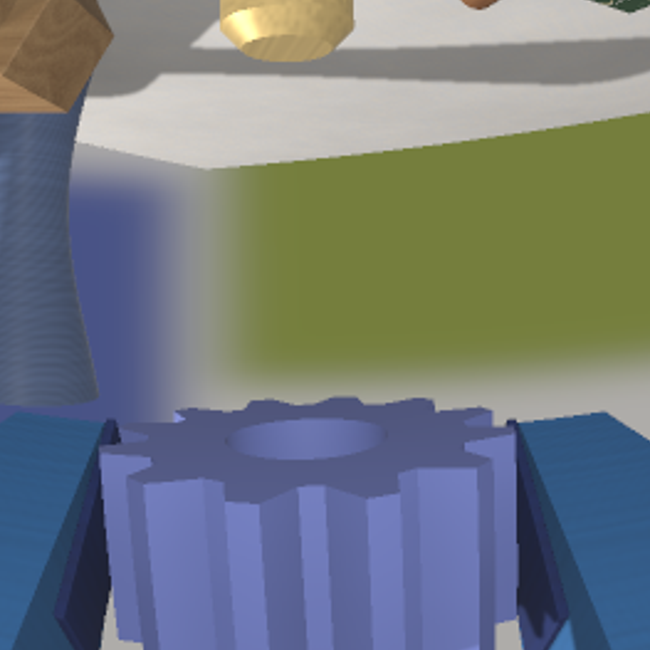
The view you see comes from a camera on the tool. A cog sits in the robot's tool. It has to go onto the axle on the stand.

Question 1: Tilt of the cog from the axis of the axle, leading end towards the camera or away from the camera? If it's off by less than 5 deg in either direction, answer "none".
none
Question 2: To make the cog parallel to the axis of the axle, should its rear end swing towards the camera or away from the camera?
towards
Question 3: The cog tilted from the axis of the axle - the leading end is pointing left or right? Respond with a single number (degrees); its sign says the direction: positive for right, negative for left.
-2
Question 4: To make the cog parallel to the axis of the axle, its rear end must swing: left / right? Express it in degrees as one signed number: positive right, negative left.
-2
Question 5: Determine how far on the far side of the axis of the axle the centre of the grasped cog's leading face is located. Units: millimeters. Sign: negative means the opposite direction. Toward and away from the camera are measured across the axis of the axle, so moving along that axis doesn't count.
+5
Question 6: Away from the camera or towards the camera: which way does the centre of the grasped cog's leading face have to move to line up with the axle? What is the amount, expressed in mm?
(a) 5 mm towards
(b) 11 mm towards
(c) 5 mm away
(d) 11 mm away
a
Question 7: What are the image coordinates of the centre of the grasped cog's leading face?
[306, 437]
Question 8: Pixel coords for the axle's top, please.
[287, 49]
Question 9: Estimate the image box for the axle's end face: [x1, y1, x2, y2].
[241, 35, 332, 62]
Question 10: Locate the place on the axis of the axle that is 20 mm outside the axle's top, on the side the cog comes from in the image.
[289, 273]
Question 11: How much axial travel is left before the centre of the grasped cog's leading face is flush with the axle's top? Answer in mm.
36 mm
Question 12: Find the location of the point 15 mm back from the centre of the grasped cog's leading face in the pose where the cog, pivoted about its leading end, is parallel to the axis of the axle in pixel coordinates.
[310, 580]
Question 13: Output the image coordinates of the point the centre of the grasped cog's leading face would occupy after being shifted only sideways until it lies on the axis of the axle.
[293, 450]
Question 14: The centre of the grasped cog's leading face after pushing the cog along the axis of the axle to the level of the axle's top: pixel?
[300, 64]
